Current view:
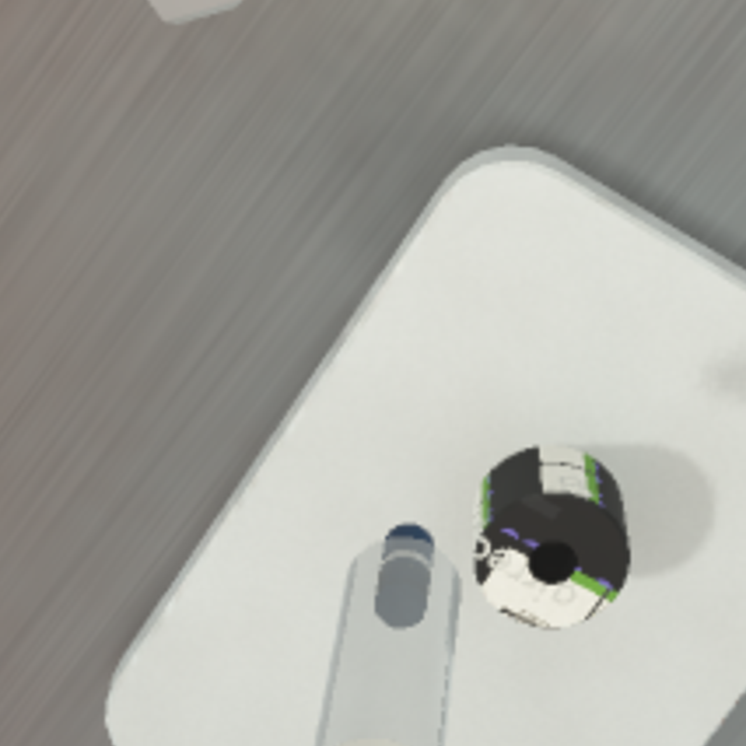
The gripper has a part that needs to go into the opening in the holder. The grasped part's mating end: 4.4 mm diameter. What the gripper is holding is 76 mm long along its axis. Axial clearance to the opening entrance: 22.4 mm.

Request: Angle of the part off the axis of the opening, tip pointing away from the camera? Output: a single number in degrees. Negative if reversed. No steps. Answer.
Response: 1

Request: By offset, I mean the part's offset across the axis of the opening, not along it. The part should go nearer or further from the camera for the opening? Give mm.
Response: Further, 15.2 mm.

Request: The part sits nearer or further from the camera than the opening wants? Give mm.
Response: Nearer, 15.2 mm.

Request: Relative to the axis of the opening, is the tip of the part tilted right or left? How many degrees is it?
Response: right, 3 deg

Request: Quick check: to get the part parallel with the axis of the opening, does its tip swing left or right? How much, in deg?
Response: left, 3 deg

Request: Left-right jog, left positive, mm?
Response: -13.1 mm

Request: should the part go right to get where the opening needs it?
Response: yes

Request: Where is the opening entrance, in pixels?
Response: (552, 562)

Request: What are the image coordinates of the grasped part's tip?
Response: (409, 544)

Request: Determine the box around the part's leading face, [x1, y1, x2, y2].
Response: [384, 522, 434, 566]

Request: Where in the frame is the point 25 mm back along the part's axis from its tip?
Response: (386, 699)

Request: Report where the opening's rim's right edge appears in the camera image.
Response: (577, 561)

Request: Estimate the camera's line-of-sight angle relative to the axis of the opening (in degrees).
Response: 30 deg

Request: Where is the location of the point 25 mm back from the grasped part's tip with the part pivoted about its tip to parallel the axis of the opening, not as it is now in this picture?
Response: (405, 701)

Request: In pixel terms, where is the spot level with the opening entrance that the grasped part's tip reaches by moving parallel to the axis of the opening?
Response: (412, 429)

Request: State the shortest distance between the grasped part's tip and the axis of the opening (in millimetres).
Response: 20.1 mm
